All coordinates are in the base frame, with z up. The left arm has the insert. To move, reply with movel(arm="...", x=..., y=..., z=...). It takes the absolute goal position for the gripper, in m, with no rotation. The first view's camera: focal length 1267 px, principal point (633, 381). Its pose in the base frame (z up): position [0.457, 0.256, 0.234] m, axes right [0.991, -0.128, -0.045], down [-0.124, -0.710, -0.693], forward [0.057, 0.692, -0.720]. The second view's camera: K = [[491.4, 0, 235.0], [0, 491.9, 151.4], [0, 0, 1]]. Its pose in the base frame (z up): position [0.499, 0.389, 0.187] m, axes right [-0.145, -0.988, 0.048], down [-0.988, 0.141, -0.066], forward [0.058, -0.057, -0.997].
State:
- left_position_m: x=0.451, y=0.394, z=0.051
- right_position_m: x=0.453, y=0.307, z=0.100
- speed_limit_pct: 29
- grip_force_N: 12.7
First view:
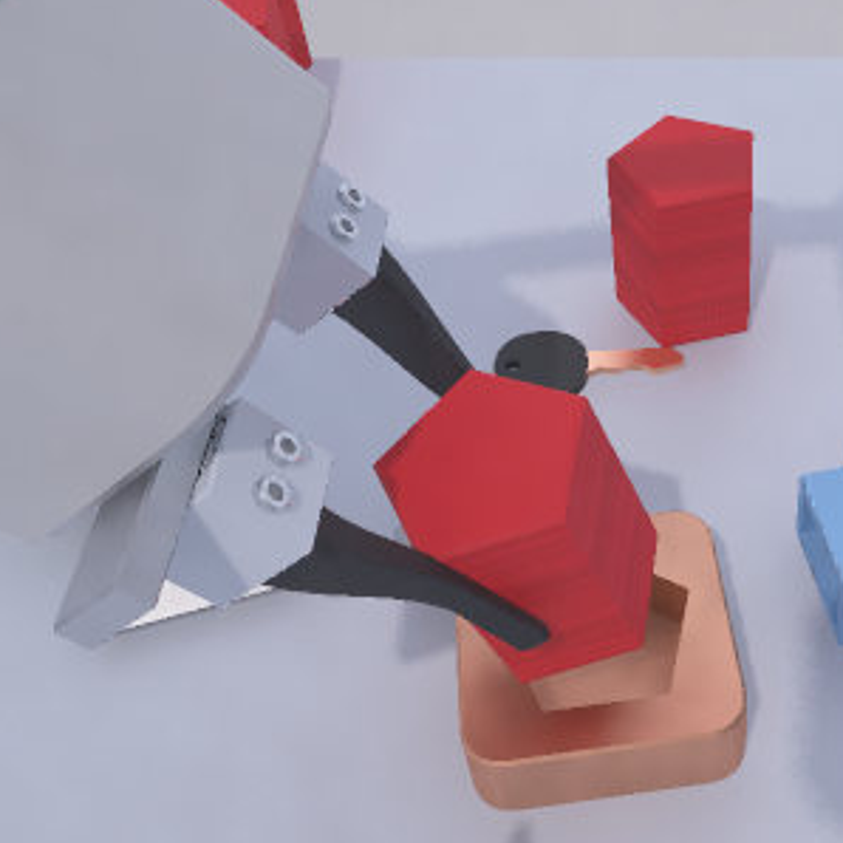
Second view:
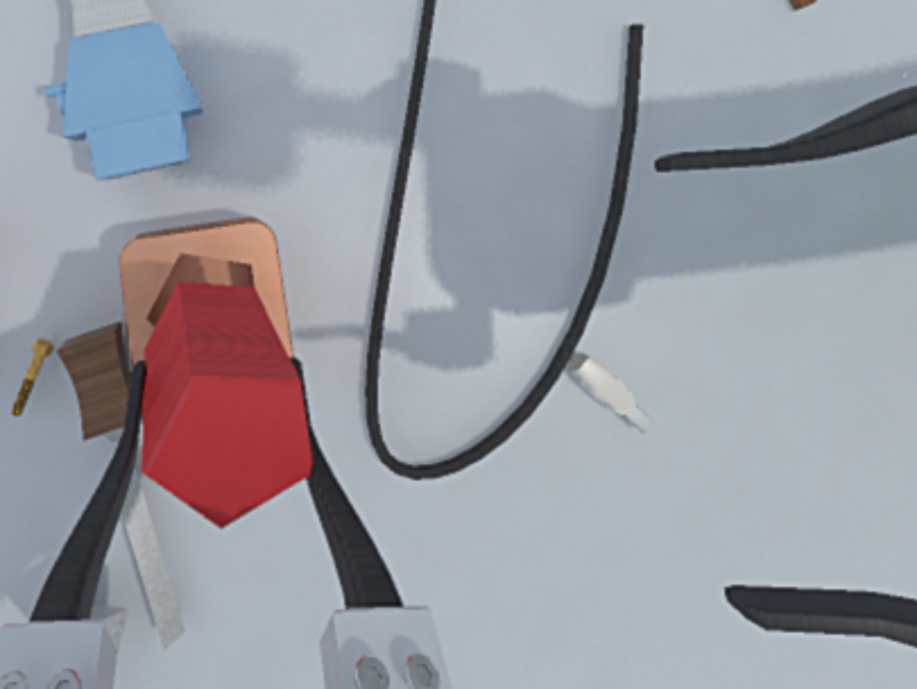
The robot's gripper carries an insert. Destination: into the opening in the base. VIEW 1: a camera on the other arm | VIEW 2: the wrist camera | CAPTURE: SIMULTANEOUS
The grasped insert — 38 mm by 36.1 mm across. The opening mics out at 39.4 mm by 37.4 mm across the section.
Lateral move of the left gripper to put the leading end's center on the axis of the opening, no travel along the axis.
movel(arm="left", x=0.455, y=0.394, z=0.051)
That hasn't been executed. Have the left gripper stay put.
movel(arm="left", x=0.451, y=0.394, z=0.051)
